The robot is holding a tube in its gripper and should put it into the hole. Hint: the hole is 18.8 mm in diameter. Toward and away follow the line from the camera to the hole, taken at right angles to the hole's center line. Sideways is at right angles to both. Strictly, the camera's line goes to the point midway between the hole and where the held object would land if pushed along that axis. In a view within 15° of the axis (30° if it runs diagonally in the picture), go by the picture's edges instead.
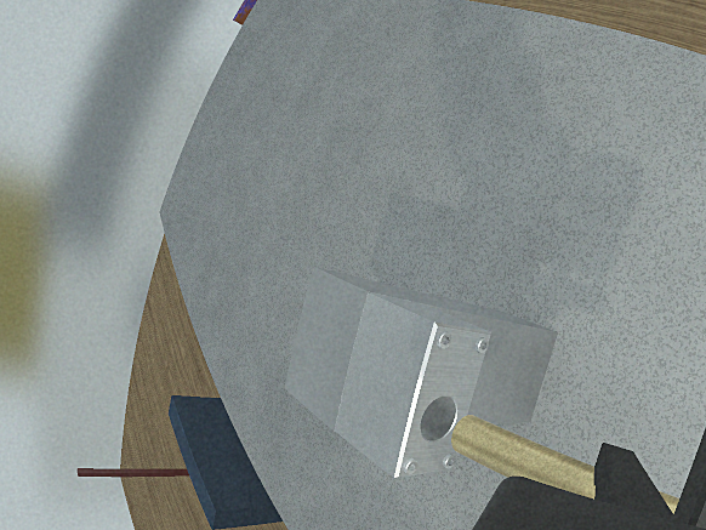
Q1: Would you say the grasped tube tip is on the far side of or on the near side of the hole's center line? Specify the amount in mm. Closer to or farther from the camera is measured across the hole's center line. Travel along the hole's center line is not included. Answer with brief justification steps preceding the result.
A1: Tip at (465, 433), hole at (439, 419)
Gap along the axis ≈ 18.9 mm
Pushed straight in, it lands at (430, 413)
Its miss has a component of 10.6 px to the near side
Scale that way ≈ 1.68 px/mm
Offset = 10.6 / 1.68 = 6.3 mm
So: Near side, 6.3 mm
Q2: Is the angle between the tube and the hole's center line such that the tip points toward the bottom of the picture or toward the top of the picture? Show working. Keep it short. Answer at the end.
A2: Tip at (465, 433)
50 mm back along its center line: (585, 487)
If it were straight, that would be at (582, 496)
The difference has a component of 8.8 px toward the top of the picture
At about 3.2 px/mm, that's 8.8 / 3.2 = 2.8 mm
Its back end leans asin(2.8 / 50) = 3° that way, so its tip points toward the bottom of the picture
So: Down
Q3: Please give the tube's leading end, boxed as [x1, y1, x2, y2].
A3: [451, 414, 479, 452]
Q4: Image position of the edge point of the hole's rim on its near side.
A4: (425, 411)
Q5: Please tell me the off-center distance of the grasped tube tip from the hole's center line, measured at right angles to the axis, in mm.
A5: 6.3 mm
